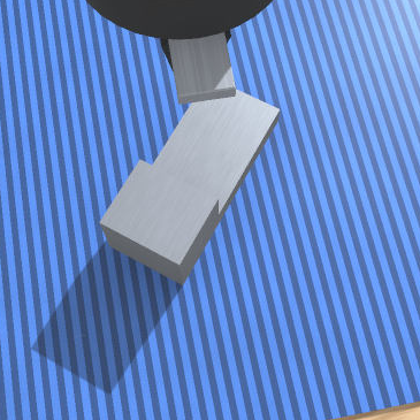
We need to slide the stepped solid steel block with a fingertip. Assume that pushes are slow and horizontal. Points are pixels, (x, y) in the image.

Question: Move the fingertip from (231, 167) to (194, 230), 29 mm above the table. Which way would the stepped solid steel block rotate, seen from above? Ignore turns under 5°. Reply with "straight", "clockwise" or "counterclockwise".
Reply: clockwise

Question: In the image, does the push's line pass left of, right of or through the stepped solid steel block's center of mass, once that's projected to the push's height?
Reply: Right of it

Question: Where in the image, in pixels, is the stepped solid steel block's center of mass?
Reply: (184, 191)

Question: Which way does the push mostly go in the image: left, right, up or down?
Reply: down
